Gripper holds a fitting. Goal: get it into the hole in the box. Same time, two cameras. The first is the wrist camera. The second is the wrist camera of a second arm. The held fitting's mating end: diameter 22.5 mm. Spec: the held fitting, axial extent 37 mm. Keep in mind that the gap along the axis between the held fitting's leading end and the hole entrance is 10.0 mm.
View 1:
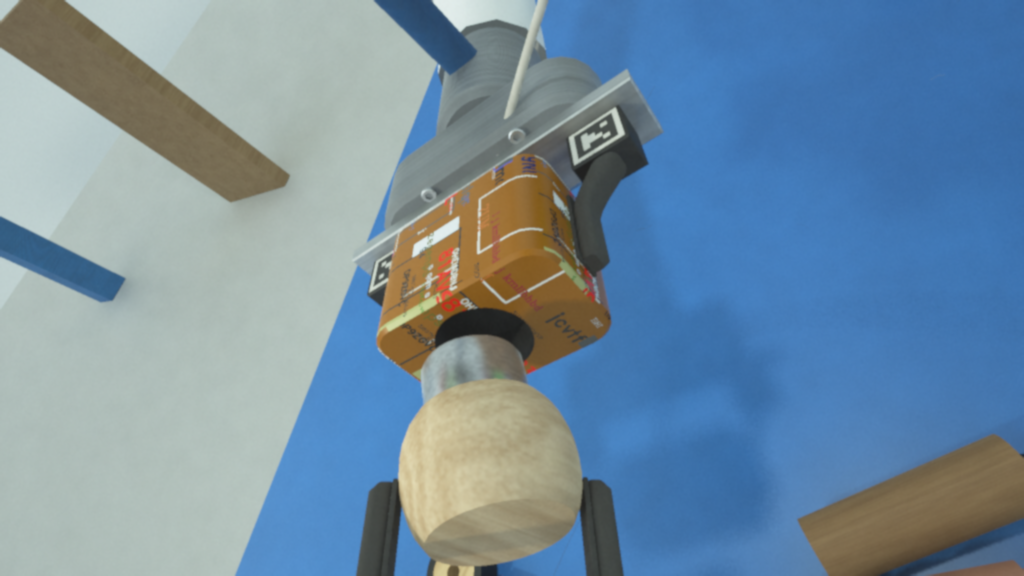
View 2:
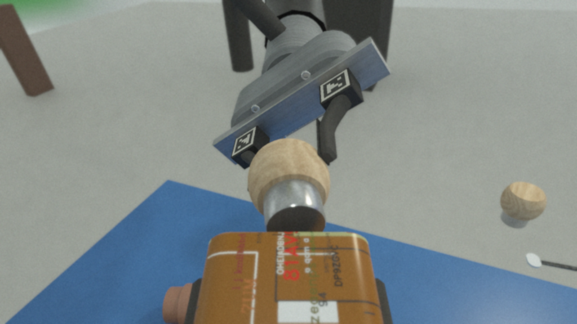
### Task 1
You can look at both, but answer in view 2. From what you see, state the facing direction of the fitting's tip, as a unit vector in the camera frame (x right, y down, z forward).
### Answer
[0.10, 0.61, -0.79]

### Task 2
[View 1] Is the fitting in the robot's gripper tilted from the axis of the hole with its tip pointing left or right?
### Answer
left

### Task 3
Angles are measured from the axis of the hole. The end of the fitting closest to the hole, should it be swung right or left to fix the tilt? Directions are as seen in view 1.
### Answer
It should be swung right.

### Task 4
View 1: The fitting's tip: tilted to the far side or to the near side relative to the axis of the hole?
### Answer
near side

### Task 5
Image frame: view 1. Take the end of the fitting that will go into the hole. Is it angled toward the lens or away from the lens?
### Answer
Toward the lens

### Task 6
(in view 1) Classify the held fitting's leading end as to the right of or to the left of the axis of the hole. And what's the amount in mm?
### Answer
2.8 mm left

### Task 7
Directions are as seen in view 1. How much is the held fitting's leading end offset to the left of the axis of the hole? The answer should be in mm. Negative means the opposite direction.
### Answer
+2.8

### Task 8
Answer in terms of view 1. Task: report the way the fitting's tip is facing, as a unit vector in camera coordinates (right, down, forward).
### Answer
[-0.19, -0.70, 0.69]

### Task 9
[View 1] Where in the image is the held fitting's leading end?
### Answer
(471, 366)

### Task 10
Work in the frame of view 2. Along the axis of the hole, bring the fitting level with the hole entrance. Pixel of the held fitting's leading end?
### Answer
(296, 251)

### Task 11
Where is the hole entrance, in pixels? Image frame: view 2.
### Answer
(296, 258)

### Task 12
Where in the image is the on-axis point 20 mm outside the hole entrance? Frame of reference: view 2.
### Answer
(295, 211)

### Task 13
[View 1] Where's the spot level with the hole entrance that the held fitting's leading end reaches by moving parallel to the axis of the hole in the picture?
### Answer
(472, 333)

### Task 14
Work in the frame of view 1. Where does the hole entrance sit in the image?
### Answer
(484, 343)

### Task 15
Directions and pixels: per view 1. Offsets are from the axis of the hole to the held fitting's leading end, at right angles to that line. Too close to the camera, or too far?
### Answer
Too close.

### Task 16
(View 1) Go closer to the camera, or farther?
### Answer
Farther.

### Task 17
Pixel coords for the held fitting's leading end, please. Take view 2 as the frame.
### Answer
(296, 226)
